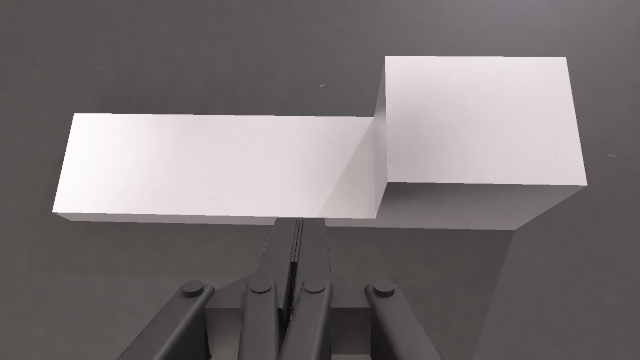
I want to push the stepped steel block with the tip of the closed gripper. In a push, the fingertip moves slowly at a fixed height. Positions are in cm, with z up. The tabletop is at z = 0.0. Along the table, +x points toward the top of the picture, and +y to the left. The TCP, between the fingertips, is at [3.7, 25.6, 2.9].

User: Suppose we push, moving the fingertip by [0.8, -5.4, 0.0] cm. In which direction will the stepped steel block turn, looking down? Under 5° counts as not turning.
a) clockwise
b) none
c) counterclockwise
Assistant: b

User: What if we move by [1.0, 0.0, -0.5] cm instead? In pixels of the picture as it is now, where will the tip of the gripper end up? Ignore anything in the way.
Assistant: [302, 209]
